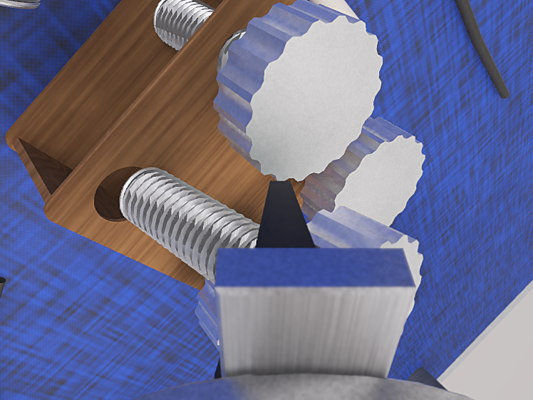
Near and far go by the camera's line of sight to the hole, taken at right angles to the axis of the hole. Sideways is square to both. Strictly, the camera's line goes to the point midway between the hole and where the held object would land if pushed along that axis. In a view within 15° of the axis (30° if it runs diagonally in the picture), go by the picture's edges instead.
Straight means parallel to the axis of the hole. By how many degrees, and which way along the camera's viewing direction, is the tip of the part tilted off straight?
2° away from the camera
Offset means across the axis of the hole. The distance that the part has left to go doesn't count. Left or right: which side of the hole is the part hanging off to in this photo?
right
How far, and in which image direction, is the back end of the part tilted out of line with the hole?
11° to the right
